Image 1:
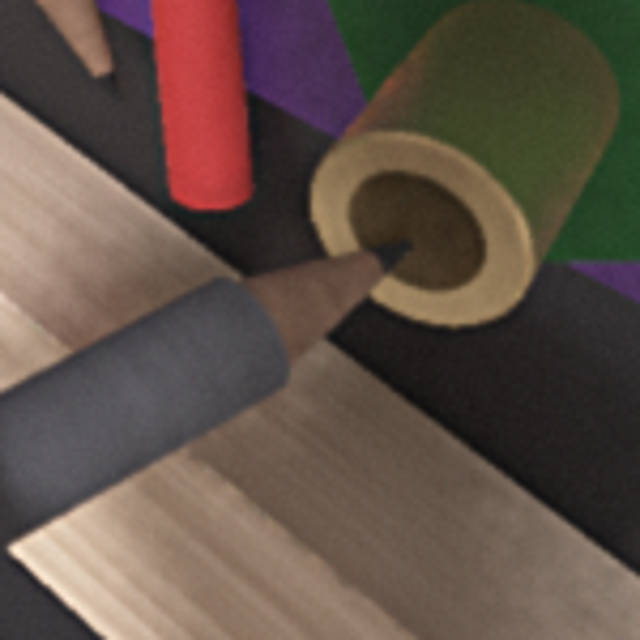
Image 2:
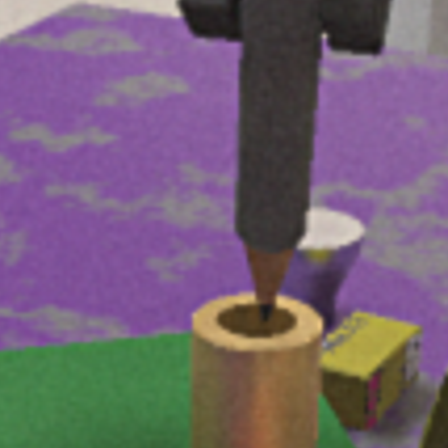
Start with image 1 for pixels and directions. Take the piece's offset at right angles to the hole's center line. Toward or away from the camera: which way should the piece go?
Toward the camera
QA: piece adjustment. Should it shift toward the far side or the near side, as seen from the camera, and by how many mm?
Near side, 1.3 mm
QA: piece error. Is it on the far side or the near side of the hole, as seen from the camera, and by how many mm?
Far side, 1.3 mm
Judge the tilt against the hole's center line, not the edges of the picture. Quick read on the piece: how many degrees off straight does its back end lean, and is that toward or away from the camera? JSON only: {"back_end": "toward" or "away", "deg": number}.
{"back_end": "away", "deg": 13}
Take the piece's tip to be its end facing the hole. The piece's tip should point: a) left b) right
a
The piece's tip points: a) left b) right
b
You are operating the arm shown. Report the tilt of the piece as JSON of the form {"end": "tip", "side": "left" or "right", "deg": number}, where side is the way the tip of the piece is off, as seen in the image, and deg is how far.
{"end": "tip", "side": "right", "deg": 20}
